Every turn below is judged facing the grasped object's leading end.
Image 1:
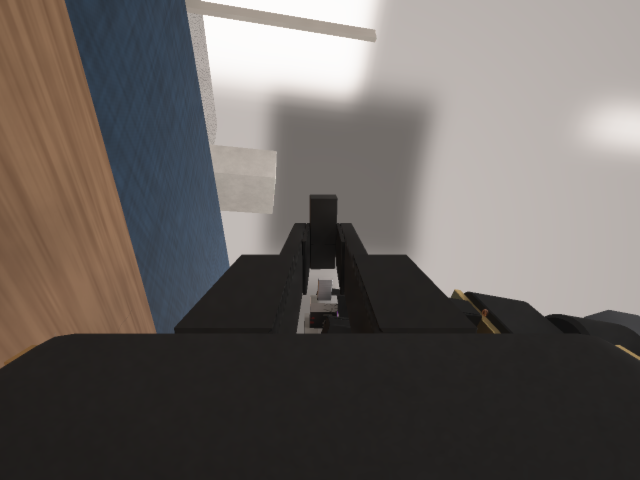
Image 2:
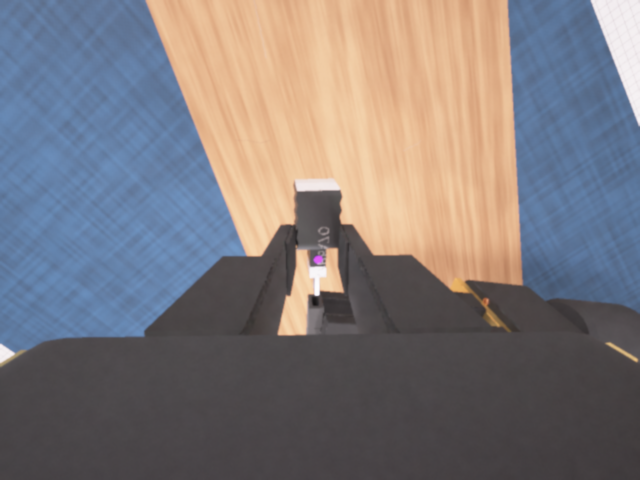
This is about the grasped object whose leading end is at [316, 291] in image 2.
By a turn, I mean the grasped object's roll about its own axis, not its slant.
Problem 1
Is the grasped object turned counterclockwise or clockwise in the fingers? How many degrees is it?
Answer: Clockwise, 6.5°
